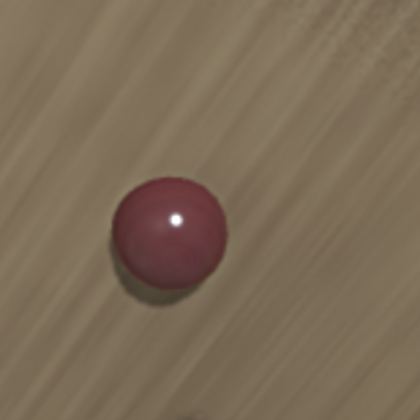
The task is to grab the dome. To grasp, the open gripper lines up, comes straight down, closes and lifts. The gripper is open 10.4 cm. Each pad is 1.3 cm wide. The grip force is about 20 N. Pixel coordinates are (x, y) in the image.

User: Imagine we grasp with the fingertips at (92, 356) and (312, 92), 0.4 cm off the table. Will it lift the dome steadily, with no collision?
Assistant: Yes.
